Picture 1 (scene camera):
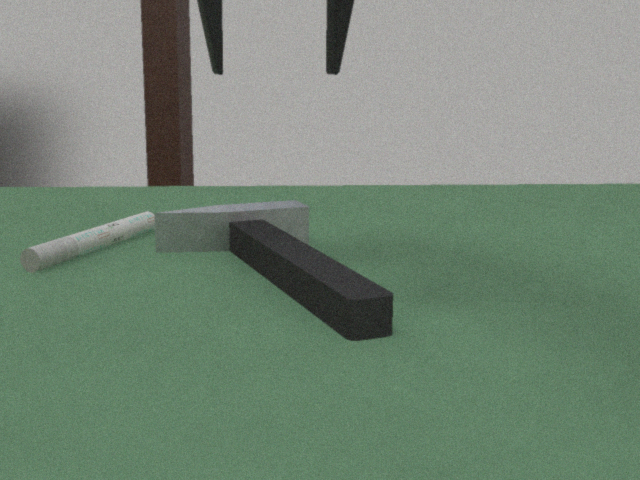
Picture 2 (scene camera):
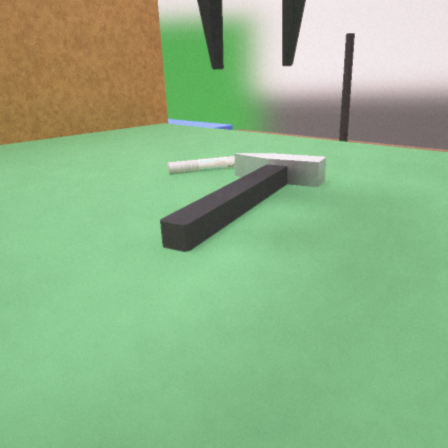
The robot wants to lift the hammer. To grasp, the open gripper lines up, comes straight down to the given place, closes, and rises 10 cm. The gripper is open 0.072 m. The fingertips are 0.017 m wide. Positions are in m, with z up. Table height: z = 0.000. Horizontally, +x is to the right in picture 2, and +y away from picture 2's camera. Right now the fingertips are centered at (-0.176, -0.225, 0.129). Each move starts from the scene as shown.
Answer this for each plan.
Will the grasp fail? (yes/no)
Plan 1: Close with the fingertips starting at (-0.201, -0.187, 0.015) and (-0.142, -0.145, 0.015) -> yes
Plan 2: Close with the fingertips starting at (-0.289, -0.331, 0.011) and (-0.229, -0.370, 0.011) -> yes
